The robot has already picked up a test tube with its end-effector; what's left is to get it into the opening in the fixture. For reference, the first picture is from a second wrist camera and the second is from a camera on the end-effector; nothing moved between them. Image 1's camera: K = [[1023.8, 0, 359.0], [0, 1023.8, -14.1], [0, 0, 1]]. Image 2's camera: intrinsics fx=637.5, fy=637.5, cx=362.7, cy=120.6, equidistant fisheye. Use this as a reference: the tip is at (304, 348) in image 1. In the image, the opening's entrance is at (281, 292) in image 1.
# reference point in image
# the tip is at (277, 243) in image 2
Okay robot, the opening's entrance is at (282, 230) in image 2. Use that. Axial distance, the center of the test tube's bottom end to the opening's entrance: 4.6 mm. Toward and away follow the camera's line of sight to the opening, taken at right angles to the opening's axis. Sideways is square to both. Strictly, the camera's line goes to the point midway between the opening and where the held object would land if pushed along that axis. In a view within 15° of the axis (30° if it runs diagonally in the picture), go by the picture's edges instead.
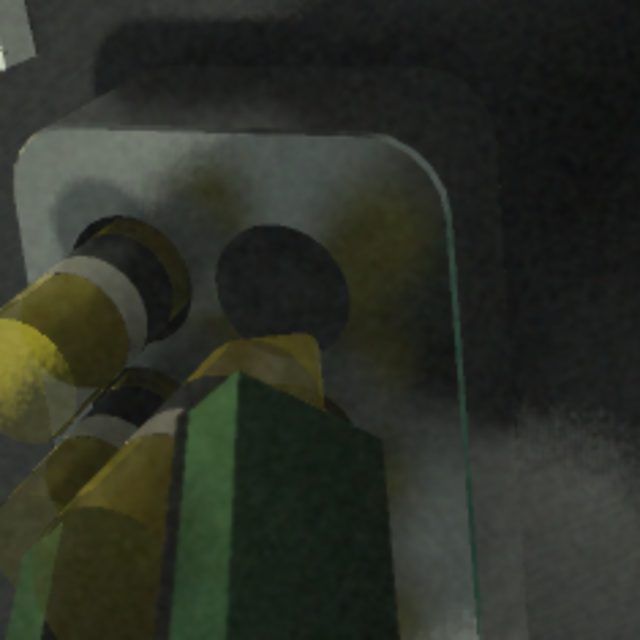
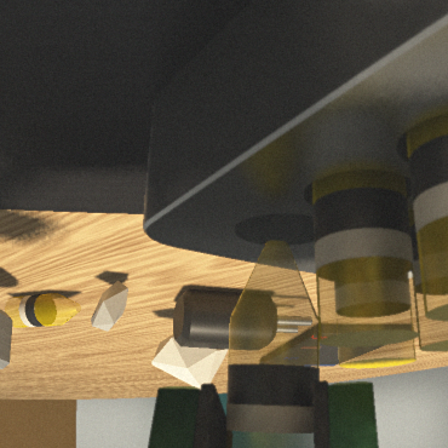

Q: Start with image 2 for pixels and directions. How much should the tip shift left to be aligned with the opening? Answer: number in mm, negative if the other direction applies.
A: -1.0

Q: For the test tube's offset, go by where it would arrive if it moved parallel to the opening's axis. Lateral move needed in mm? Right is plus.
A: 1.0 mm

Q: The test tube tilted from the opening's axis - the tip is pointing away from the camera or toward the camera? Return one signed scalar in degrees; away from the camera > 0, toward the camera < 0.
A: -3

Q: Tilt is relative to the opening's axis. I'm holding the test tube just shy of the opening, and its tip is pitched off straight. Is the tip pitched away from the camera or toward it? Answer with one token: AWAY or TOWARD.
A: TOWARD

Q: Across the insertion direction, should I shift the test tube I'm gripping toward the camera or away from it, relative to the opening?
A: I should shift it away from the camera.

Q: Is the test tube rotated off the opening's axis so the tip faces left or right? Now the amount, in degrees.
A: right, 3 deg

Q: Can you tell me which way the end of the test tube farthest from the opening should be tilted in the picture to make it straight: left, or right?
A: Right
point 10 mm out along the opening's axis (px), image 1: (249, 332)
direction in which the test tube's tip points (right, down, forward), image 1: [0.31, -0.13, 0.94]
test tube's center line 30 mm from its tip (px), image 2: (272, 411)
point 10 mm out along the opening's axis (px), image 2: (283, 281)
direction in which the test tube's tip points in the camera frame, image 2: [-0.01, -0.90, 0.44]
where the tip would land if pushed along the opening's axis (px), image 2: (276, 219)
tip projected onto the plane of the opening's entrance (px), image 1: (317, 329)

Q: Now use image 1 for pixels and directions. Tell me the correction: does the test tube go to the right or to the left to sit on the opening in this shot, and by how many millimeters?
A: To the left, 6.5 millimeters

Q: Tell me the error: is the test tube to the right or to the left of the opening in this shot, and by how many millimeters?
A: To the right, 6.5 millimeters
